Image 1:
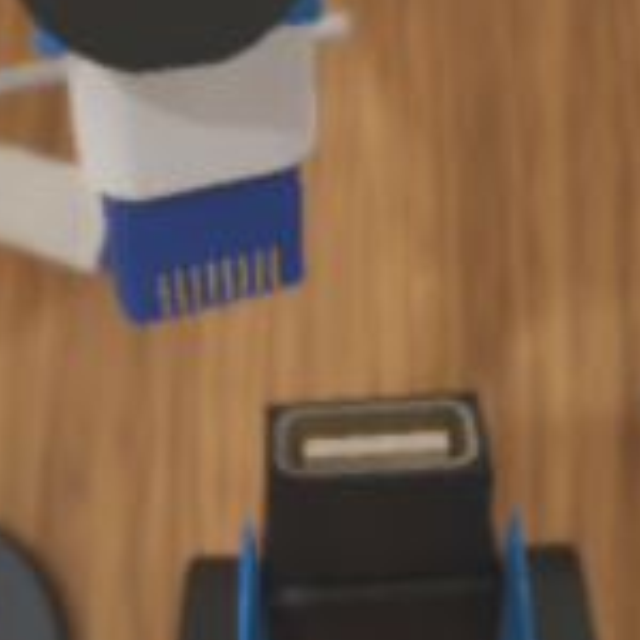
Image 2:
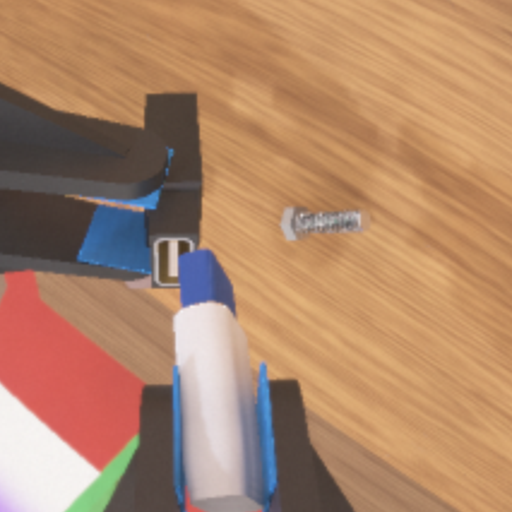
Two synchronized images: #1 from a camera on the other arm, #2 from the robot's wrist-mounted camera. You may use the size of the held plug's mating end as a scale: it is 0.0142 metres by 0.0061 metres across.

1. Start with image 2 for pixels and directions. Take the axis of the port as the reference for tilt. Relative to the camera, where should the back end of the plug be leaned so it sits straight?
Toward the camera
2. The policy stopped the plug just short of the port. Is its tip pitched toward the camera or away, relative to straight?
Its tip is pitched toward the camera.
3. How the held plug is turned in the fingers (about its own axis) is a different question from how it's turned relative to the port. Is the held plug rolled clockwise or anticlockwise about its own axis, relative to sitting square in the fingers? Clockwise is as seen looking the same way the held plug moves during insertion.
anticlockwise
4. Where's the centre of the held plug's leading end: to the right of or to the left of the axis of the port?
right
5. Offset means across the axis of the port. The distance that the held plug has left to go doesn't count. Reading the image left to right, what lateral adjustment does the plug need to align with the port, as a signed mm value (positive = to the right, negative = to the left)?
-6.1 mm
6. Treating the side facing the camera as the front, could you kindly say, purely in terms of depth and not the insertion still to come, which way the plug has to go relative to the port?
Toward the back
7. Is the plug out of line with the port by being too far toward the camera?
Yes
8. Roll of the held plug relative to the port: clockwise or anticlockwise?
anticlockwise
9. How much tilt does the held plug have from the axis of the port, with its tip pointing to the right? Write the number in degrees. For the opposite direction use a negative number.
-2
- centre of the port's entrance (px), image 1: (375, 437)
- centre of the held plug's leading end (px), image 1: (209, 286)
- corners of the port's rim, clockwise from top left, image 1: (284, 415), (461, 404), (471, 458), (284, 471)
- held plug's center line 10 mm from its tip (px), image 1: (199, 170)
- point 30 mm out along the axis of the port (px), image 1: (364, 88)
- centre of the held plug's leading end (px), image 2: (206, 272)
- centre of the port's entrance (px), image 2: (173, 263)
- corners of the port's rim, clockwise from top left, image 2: (157, 240), (190, 239), (188, 283), (159, 284)
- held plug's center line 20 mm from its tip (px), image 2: (216, 376)
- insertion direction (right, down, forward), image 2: [-0.03, -0.77, 0.64]
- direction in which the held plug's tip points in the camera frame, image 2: [-0.06, -0.79, 0.61]
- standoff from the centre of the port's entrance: 11.7 mm
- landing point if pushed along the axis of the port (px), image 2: (203, 222)
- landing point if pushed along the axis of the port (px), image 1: (226, 400)
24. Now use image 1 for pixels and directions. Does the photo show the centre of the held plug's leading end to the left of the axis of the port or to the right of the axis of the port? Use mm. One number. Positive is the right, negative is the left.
-11.8
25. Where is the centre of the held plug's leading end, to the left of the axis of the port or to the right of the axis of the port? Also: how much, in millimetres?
11.8 mm left
